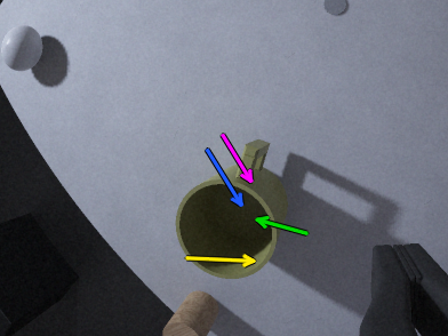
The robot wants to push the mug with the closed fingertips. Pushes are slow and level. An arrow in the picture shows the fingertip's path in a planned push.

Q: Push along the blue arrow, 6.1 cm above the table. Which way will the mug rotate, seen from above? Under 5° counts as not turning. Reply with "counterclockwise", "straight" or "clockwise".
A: clockwise
